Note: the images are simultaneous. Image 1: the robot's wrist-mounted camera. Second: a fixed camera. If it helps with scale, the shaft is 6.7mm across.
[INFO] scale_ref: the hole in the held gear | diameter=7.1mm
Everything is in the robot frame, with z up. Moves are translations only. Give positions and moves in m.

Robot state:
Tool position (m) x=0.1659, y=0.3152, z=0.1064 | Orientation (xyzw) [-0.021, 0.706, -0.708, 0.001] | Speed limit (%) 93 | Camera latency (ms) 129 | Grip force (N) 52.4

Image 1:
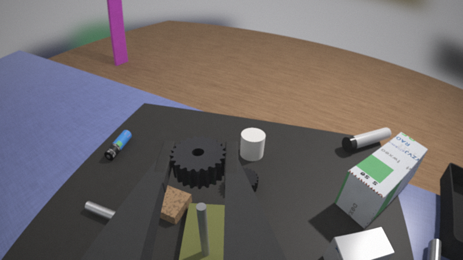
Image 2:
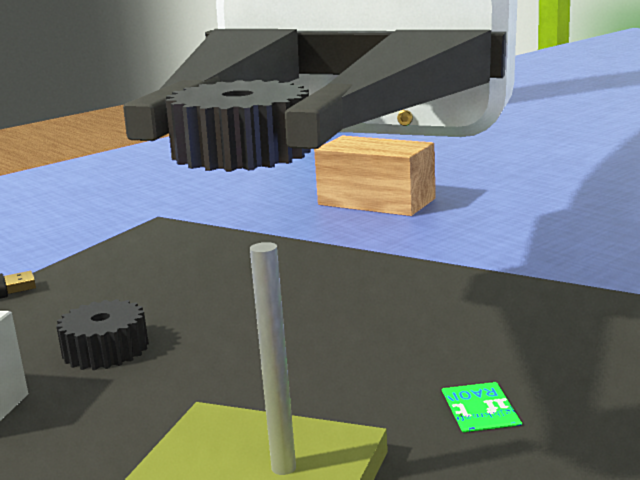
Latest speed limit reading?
93%

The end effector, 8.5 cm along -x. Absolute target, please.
x=0.0809, y=0.3152, z=0.1064
